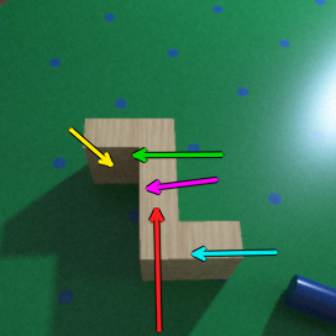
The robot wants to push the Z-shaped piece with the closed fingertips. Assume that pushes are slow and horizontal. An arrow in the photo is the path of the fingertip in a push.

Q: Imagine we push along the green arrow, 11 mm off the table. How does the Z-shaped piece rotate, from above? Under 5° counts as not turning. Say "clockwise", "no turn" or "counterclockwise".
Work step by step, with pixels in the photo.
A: The push goes from [221, 154] to [134, 155].
In the photo, it goes mostly left.
The center of mass is at [158, 200]. Projected to the push's height, it's at [157, 205].
The push's line passes above the center of mass.
Pushing left, above the center of mass, turns it counterclockwise.
Answer: counterclockwise
